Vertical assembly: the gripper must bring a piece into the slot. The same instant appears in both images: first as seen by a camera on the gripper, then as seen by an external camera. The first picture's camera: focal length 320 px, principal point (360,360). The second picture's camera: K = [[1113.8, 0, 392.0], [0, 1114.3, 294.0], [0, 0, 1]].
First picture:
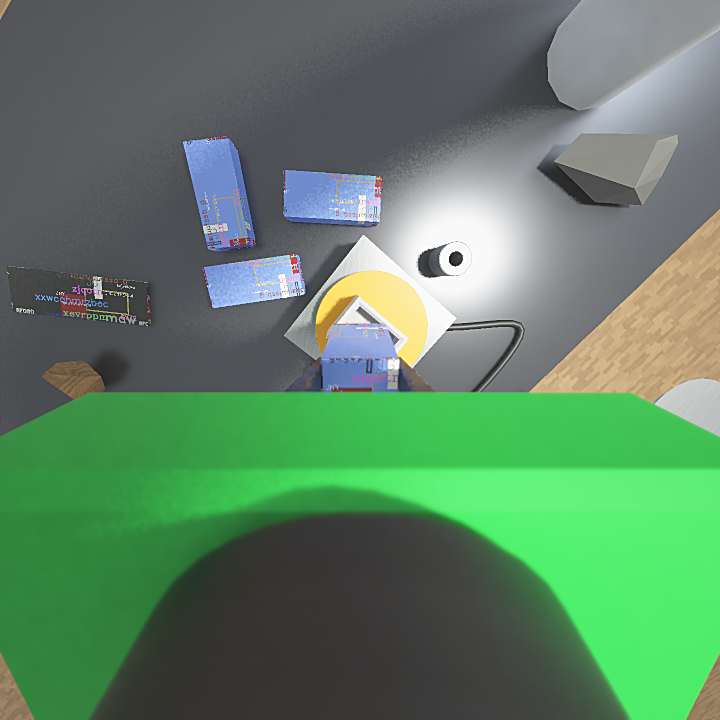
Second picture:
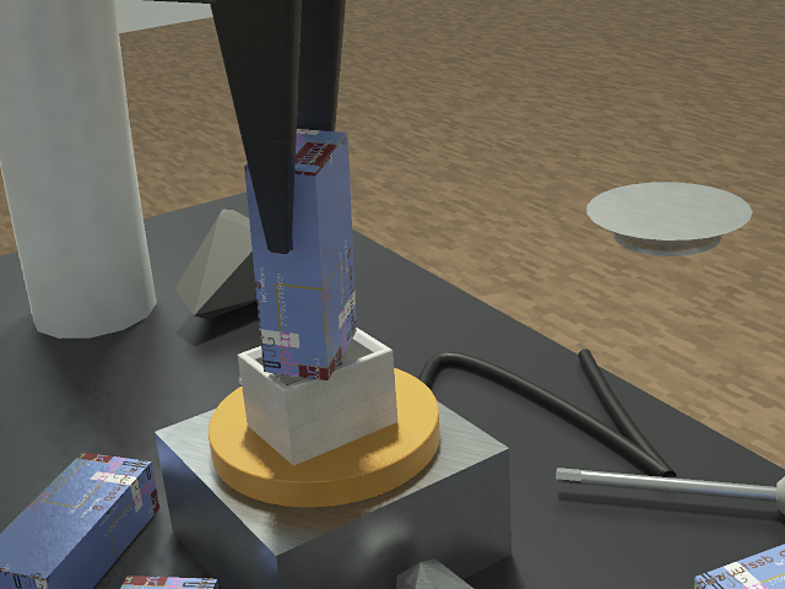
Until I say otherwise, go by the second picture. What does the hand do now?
Tilt the piece's rear end 4° away from the camera, pivoting on its tip. Roll it 40° clockwise, as seen from its rear end. Shift the piece 1 mm right and 5 mm away from the camera. Then slide it straight in.
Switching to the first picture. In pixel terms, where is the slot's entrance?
(367,338)
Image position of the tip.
(359,340)
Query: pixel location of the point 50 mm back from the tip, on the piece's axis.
(359,366)
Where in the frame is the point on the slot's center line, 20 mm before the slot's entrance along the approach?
(370,344)
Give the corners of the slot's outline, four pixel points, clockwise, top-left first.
(359,306), (400,340), (375,368), (335,336)
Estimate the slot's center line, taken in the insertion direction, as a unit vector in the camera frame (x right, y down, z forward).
[-0.06, -0.25, 0.97]
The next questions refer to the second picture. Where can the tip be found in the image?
(311,352)
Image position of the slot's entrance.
(314,351)
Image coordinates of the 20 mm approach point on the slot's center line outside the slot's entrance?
(308,298)
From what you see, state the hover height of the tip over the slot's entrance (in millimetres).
3 mm
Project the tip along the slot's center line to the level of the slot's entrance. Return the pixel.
(312,359)
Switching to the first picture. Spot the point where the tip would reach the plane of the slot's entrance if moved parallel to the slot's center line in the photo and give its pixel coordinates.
(359,339)
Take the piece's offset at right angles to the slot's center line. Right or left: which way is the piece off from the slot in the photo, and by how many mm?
Left, 5 mm
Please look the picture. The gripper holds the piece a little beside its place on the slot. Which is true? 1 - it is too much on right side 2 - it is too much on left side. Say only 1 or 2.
2
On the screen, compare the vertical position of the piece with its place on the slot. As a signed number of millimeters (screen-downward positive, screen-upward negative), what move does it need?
-1 mm
